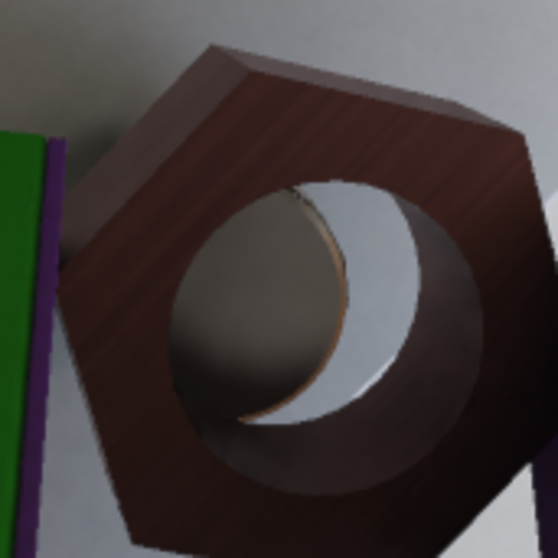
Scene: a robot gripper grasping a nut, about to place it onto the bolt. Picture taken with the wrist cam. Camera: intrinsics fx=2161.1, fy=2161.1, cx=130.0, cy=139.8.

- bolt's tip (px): (218, 300)
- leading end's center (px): (278, 285)
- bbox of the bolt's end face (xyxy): [95, 180, 339, 419]
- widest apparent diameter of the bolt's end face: 246 px
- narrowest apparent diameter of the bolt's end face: 239 px
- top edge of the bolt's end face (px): (218, 179)
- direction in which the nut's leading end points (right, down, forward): [-0.12, -0.14, 0.98]
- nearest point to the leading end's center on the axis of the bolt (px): (219, 305)
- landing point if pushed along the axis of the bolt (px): (276, 280)
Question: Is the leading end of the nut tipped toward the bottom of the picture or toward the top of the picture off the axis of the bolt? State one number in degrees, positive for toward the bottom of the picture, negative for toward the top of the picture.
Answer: 0
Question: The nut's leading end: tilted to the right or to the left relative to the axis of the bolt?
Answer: left
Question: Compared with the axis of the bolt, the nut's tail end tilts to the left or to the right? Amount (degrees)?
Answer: 5° right
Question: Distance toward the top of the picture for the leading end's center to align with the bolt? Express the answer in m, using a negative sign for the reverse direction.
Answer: -0.0012
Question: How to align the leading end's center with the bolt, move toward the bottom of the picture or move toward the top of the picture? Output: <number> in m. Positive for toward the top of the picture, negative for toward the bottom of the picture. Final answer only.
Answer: -0.0012
